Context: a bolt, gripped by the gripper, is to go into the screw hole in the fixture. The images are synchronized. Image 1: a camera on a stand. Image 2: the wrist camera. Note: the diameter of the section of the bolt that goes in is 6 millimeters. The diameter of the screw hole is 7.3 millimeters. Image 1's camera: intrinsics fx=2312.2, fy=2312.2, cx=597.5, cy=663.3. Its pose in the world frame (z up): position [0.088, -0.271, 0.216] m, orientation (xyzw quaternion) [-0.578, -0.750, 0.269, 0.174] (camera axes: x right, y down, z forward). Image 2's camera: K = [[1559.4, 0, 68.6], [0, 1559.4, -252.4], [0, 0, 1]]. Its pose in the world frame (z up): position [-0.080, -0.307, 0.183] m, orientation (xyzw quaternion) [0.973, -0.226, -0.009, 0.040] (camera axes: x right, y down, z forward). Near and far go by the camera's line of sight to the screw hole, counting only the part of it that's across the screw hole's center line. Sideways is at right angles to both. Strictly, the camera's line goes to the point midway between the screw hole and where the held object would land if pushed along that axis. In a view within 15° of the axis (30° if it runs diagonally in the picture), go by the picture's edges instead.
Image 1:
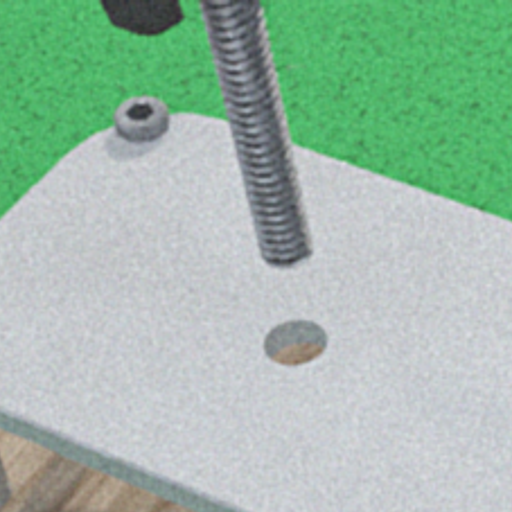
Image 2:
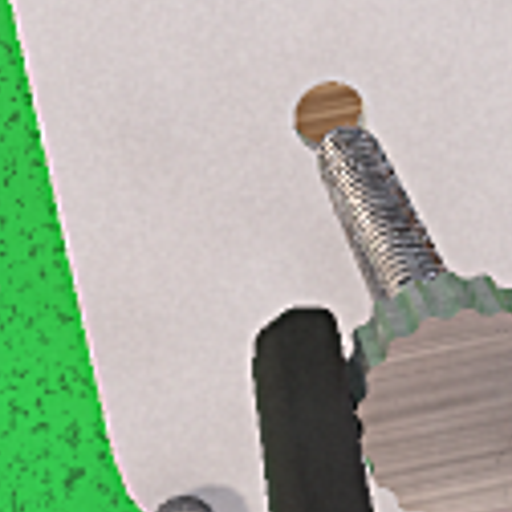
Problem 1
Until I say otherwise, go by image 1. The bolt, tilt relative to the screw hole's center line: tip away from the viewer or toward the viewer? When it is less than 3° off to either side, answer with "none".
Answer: none
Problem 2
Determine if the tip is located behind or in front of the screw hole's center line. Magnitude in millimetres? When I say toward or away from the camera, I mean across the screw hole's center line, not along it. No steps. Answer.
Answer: In front, 0.4 mm
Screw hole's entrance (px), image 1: (295, 342)
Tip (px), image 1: (288, 252)
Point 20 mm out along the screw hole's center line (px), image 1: (266, 206)
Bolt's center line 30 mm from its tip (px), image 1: (233, 17)
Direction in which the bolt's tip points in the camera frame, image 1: [0.07, 0.62, 0.78]
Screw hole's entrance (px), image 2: (331, 118)
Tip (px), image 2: (348, 155)
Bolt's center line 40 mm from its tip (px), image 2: (458, 389)
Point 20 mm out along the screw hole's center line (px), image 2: (370, 193)
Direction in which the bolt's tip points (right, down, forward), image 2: [0.00, -0.11, 0.99]
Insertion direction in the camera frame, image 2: [0.00, -0.08, 1.00]
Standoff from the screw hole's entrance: 13.5 mm
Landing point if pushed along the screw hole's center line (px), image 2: (323, 108)
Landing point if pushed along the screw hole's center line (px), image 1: (306, 342)
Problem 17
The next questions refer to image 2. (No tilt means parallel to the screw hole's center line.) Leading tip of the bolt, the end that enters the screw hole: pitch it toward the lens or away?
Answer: Away
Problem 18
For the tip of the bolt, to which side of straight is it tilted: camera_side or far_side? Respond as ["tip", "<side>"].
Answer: ["tip", "camera_side"]
